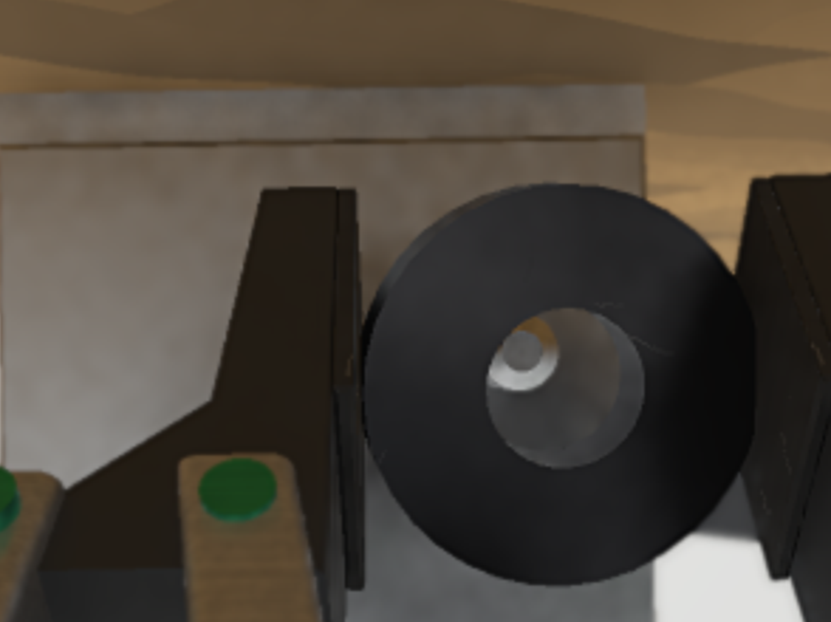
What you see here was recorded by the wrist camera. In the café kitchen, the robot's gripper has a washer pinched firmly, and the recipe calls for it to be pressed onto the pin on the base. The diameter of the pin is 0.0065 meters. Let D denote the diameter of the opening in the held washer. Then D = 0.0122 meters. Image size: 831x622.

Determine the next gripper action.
Swing the washer's rear end 5 deg left and 8 deg up in the image, pivoting on its leading end. Shift the washer 2 mm up in the image. Then push it straight on.
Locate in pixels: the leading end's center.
[546, 375]
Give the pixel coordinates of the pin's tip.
[522, 351]
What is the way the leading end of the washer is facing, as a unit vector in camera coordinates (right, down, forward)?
[-0.11, -0.12, 0.99]
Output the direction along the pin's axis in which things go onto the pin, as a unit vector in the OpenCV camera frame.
[-0.02, 0.02, 1.00]
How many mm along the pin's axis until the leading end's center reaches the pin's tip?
Hard to tell from nearly end-on: roughly 0 to 8 mm. A look from the side would help.
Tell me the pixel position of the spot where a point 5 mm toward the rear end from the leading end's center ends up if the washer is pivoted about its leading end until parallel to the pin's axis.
[555, 376]
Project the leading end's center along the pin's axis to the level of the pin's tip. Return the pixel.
[536, 375]
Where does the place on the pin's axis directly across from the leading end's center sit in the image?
[530, 350]
